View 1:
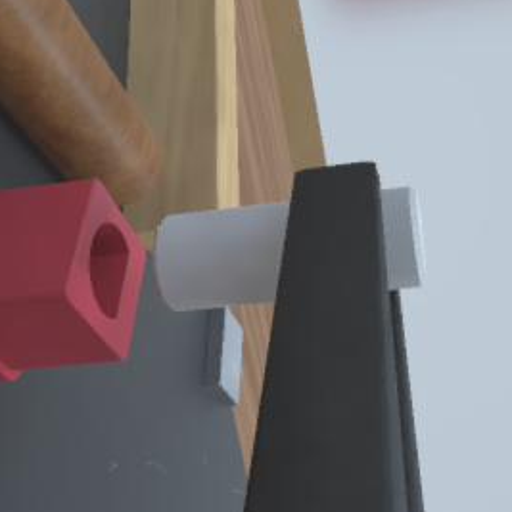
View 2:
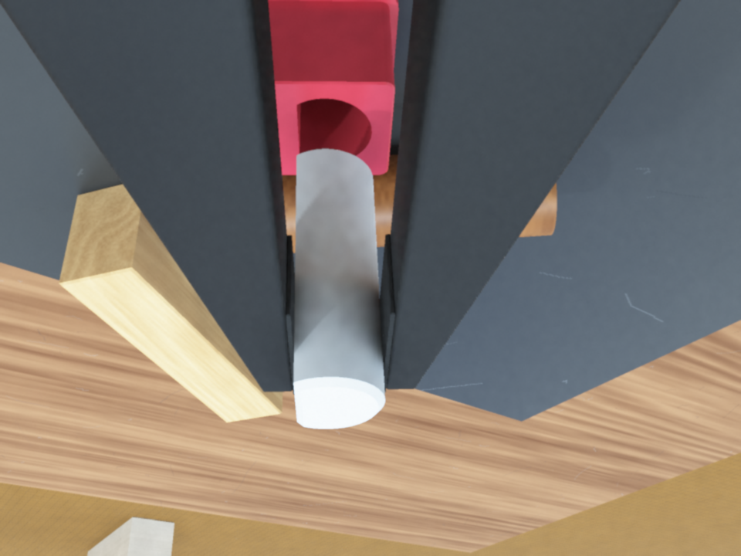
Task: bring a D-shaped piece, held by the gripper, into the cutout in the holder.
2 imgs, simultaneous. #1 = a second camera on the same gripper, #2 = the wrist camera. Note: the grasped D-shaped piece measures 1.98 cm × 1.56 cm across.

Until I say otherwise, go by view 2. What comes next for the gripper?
It's lined up and straight, so guide it straight in.
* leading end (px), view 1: (169, 263)
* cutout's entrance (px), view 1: (112, 270)
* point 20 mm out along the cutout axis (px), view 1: (204, 260)
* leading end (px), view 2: (325, 177)
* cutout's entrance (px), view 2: (325, 132)
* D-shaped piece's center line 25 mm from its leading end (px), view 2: (326, 277)
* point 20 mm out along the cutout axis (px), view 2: (325, 205)
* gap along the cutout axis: 12.5 mm
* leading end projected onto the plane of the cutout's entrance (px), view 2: (325, 132)
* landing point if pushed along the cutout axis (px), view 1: (112, 269)

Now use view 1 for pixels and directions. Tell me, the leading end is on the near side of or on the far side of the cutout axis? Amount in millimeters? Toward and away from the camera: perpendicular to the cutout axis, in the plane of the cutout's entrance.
0.0 mm
